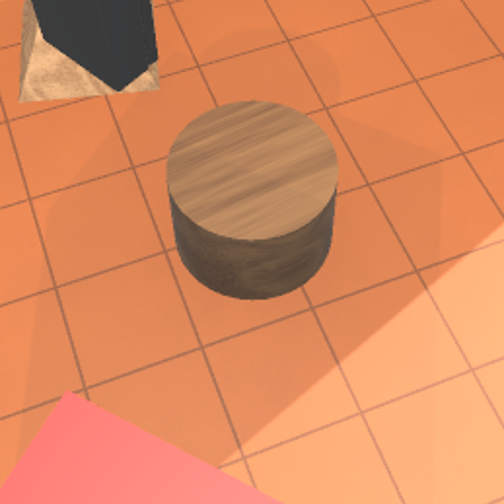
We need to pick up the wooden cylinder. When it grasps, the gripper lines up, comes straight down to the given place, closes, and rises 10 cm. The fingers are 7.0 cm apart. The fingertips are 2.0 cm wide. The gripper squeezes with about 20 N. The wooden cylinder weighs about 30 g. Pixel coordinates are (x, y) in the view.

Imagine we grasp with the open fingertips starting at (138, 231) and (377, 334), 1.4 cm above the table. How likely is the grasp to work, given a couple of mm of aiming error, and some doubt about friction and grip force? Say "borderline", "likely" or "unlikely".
borderline
